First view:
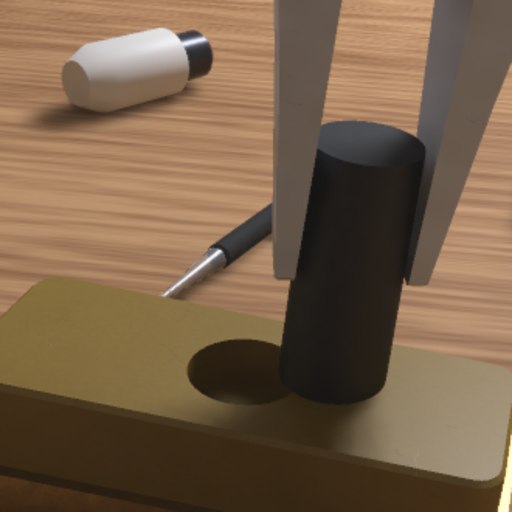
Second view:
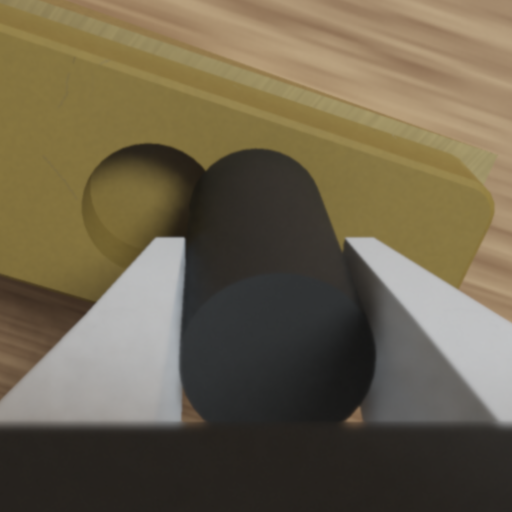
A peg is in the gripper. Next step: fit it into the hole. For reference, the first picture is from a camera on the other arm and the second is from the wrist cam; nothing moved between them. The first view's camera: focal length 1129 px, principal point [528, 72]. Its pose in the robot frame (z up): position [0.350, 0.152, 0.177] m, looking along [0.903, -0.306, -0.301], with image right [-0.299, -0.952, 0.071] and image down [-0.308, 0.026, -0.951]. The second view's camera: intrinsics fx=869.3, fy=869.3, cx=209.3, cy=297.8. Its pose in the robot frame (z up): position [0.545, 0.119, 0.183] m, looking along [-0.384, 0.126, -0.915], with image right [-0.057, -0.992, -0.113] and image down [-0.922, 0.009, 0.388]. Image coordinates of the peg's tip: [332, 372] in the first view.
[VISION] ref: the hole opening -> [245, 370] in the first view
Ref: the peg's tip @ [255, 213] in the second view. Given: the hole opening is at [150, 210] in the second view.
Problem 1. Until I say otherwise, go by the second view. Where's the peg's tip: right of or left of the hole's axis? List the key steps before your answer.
Tip at [255, 213], hole at [150, 210]
Gap along the axis ≈ 0.2 mm
Pushed straight in, it lands at [255, 213]
Its miss has a component of 104.5 px right
Scale that way ≈ 7.56 px/mm
Offset = 104.5 / 7.56 = 13.8 mm
Final answer: right
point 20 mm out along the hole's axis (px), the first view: [259, 260]
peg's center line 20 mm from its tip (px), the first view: [349, 263]
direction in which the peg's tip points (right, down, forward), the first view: [-0.19, 0.94, 0.30]
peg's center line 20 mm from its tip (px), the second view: [264, 272]
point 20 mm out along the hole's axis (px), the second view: [138, 270]
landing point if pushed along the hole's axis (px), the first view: [332, 373]

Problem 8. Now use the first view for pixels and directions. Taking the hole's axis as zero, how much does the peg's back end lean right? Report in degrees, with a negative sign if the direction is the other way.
0
